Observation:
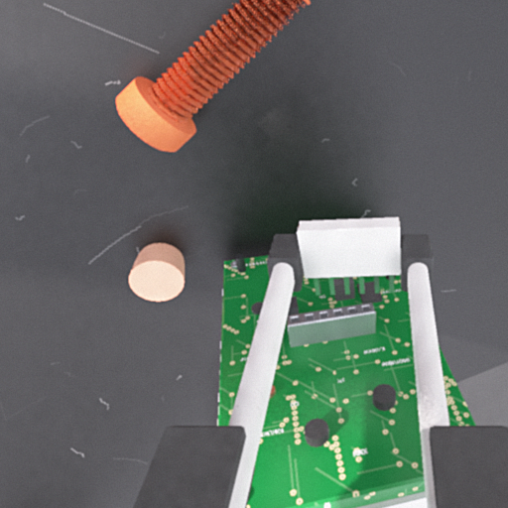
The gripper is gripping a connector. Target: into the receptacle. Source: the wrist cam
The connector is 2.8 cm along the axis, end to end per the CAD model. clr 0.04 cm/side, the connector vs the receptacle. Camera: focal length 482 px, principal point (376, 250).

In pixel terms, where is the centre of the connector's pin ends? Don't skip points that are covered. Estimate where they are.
(355, 292)
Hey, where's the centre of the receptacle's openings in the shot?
(331, 313)
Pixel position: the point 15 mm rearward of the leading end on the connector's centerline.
(351, 257)
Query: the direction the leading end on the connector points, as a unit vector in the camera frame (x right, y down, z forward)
[0.05, 0.81, 0.58]
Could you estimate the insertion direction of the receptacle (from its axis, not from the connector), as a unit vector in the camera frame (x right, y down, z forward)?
[0.00, 0.82, 0.58]
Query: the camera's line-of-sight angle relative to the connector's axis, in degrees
49
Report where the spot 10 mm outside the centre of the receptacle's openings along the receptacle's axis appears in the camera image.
(329, 291)
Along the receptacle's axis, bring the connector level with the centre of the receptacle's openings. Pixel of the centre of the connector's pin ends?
(355, 310)
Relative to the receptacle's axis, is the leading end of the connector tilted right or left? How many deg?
3° right
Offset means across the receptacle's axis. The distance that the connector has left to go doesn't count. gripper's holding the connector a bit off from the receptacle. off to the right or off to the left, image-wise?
to the right
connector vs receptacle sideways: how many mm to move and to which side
9 mm, left
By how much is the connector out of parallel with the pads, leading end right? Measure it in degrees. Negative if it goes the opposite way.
3
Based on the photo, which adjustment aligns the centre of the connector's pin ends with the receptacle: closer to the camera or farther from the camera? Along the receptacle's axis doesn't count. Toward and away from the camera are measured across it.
Closer
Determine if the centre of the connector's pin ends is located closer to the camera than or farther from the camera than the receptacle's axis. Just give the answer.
Farther
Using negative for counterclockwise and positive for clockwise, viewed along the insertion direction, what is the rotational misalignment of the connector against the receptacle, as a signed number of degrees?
+13°
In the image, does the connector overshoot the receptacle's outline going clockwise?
Yes.
